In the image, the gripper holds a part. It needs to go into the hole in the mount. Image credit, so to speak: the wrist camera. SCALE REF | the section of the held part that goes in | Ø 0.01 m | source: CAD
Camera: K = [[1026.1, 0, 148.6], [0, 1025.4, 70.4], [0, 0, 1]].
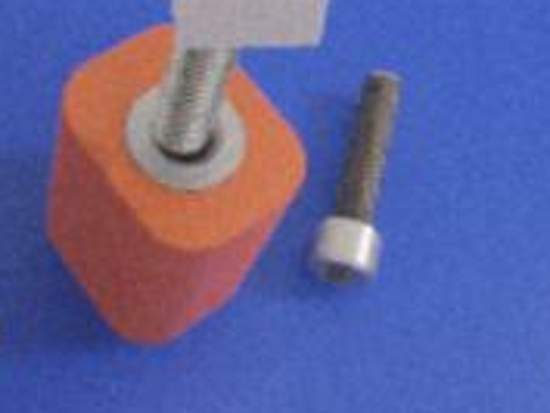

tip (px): (179, 129)

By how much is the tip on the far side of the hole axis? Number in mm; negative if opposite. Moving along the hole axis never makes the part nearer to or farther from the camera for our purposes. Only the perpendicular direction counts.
-4.9

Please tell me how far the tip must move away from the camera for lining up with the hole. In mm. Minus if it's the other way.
4.9
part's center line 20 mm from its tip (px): (200, 66)
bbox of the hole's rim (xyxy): [156, 106, 215, 159]
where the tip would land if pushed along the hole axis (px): (171, 153)
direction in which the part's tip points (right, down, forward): [-0.14, 0.54, 0.83]
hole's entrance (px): (186, 132)

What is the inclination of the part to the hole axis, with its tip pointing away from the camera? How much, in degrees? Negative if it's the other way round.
-1

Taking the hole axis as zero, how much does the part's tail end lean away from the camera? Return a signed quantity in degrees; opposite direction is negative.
1
